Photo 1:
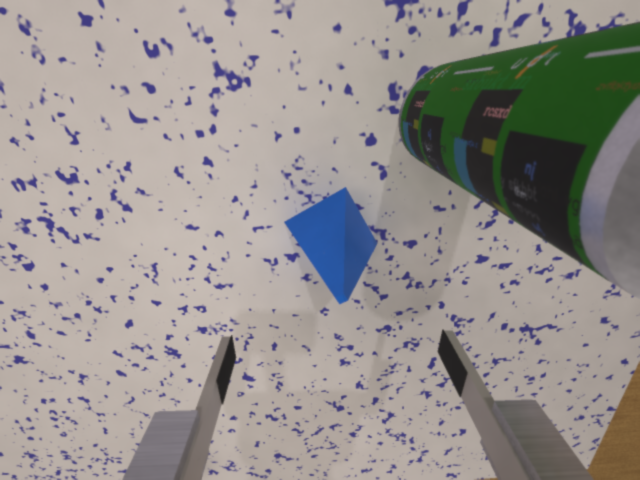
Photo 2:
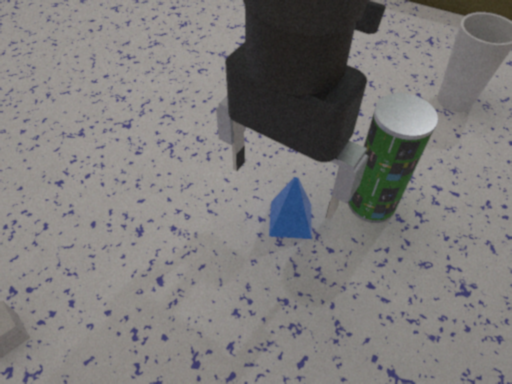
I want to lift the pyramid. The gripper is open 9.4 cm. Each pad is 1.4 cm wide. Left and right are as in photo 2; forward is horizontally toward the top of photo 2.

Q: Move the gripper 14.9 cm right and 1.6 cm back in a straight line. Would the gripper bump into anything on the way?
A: Yes
